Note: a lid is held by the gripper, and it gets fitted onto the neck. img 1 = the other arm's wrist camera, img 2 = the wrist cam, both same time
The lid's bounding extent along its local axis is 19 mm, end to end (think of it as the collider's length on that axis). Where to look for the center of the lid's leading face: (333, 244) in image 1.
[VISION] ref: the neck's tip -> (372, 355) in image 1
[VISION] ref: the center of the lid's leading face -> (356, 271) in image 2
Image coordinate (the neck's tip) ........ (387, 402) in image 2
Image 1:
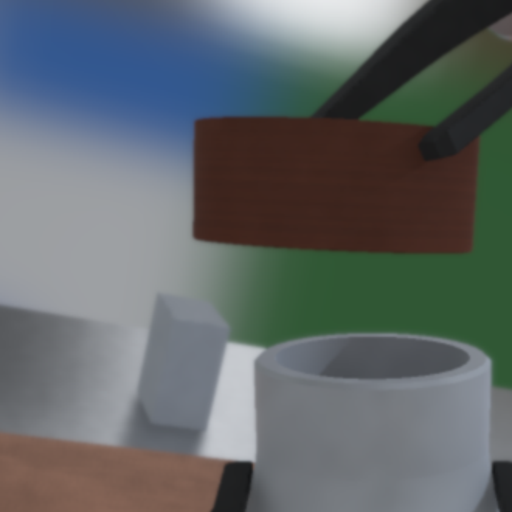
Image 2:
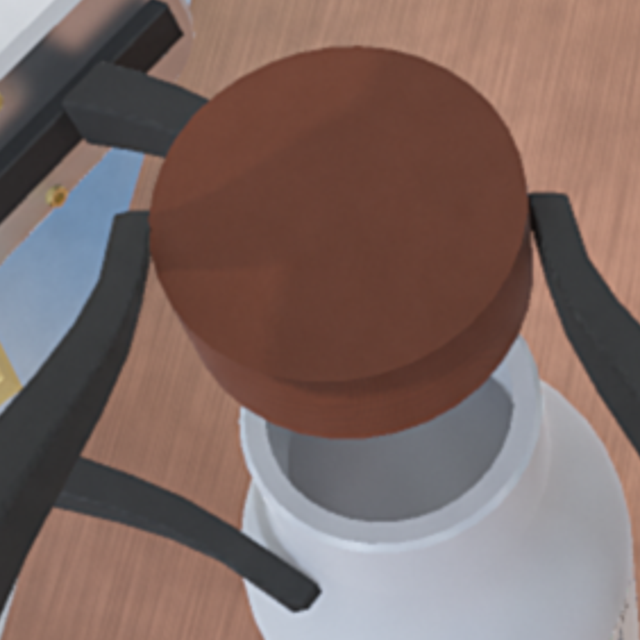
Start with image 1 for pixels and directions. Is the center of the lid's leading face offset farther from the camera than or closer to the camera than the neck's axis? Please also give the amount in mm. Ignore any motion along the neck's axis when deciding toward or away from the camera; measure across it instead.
6 mm closer
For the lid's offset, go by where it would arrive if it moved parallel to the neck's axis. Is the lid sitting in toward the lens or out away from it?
in
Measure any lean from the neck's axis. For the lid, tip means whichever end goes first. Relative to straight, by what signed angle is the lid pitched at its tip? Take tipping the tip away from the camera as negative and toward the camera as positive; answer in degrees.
+4°
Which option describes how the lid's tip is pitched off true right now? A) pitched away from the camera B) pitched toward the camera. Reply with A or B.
B
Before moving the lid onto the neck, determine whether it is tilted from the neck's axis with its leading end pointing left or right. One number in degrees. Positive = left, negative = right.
3
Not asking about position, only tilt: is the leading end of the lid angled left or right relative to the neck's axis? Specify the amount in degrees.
3° left
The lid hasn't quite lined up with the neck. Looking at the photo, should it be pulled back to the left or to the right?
It should be pulled back to the right.
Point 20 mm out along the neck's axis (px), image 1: (372, 247)
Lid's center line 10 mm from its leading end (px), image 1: (335, 185)
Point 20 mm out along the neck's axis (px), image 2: (364, 335)
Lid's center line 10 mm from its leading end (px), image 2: (345, 237)
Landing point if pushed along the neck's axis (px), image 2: (380, 346)
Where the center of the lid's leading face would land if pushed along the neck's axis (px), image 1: (334, 363)
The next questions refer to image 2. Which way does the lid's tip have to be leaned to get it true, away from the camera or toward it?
Toward
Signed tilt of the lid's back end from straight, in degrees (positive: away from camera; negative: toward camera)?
-5°
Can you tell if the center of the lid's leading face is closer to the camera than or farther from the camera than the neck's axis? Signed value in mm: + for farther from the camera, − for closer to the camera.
9
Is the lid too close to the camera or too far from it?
Too far
